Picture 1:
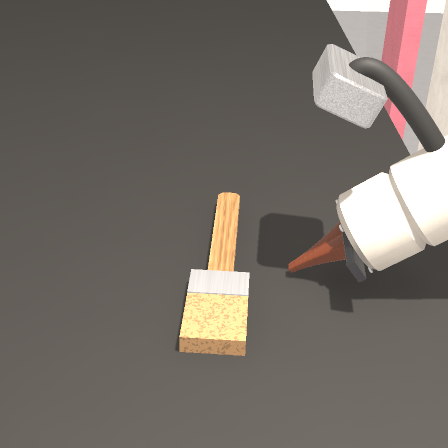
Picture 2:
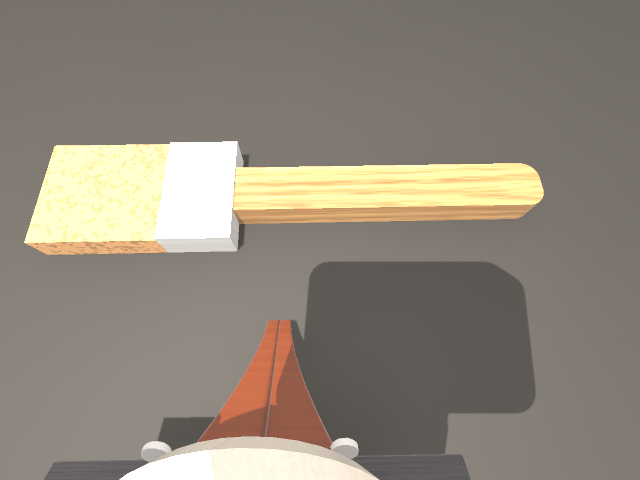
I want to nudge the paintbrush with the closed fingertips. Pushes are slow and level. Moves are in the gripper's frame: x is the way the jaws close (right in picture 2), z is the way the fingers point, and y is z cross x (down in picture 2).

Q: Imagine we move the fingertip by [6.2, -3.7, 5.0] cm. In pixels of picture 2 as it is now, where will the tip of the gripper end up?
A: [437, 166]

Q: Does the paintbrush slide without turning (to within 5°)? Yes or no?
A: No

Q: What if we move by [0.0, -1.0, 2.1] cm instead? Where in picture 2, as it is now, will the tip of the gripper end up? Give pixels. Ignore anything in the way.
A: [282, 264]

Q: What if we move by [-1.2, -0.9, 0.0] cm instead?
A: [241, 303]
